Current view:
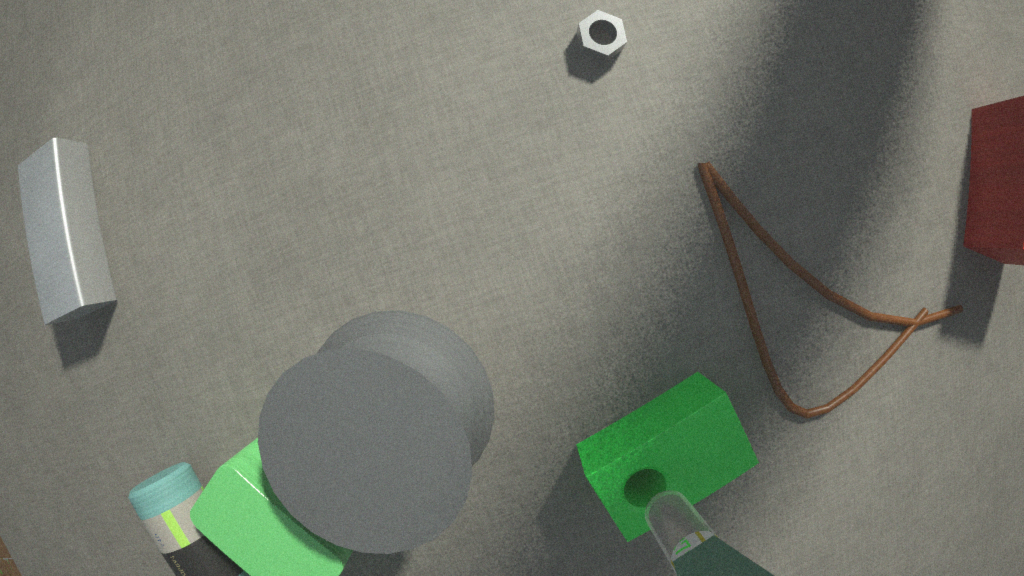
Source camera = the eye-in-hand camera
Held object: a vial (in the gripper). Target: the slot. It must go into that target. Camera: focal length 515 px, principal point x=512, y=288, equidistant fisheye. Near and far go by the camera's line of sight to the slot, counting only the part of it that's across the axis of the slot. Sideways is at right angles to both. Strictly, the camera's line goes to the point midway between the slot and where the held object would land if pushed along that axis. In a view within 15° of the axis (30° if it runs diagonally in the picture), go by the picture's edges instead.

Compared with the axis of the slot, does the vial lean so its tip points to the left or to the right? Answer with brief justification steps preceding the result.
Tip at x=666, y=510
20 mm back along its center line: x=685, y=537
If it were straight, that would be at x=683, y=543
The difference has a component of 3.7 px to the right
At about 3.59 px/mm, that's 3.7 / 3.59 = 1.0 mm
Its rear end leans asin(1.0 / 20) = 3° that way, so its tip points to the left
Answer: Left
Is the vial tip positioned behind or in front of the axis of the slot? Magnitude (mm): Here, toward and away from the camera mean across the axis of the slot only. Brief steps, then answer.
Tip at x=666, y=510, slot at x=646, y=490
Gap along the axis ≈ 13.9 mm
Pushed straight in, it lands at x=655, y=490
Its miss has a component of 4.1 px away from the viewer
Scale that way ≈ 2.45 px/mm
Offset = 4.1 / 2.45 = 1.7 mm
Answer: Behind, 1.7 mm
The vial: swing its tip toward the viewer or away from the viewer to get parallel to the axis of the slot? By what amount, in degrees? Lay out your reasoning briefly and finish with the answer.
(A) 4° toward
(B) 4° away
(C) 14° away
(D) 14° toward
If it were straight, the vial would be seen about 34° from end-on
It's seen about 30° from end-on
Its rear end leans 34 - 30 = 4° toward the viewer, so its tip points away from the viewer
Answer: A
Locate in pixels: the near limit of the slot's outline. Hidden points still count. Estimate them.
x=637, y=473
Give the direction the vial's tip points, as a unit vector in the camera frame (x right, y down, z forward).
[0.00, 0.00, 1.00]
